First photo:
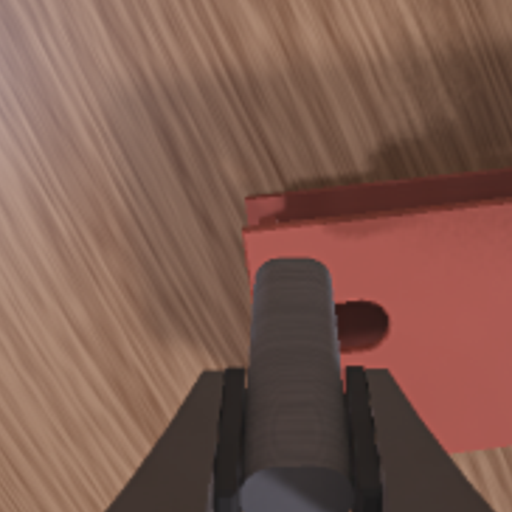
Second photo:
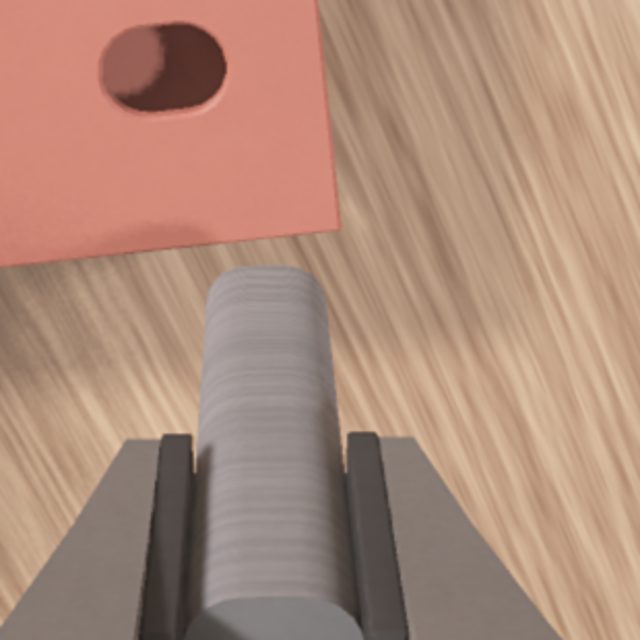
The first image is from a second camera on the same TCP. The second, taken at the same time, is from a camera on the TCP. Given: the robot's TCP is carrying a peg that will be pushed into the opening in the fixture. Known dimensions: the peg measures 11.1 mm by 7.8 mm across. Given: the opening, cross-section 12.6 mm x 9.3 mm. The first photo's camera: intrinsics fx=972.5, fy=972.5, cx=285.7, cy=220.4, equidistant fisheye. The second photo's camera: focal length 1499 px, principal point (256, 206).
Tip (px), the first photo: (292, 282)
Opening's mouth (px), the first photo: (352, 327)
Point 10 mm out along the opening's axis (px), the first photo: (356, 355)
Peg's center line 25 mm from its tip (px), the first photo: (294, 369)
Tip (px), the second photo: (266, 304)
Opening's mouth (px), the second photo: (164, 71)
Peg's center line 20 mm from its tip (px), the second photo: (268, 409)
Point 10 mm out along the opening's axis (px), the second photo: (158, 100)
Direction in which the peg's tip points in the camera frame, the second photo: [0.00, -0.35, 0.93]
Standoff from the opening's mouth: 19.0 mm
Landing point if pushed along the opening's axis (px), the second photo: (264, 228)
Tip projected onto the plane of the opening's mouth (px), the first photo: (291, 233)
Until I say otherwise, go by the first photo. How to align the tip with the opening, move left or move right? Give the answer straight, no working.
Right
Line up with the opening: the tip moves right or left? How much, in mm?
8.5 mm right
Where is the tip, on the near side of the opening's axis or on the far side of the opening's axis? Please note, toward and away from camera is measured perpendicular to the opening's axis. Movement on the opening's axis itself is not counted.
Near side
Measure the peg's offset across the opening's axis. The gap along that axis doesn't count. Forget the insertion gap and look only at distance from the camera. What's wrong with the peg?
Too close to the camera.
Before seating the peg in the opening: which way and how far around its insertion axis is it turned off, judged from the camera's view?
clockwise 6°
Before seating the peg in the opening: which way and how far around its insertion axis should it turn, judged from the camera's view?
counterclockwise 6°
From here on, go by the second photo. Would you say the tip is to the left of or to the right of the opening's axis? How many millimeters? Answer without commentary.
11.4 mm right
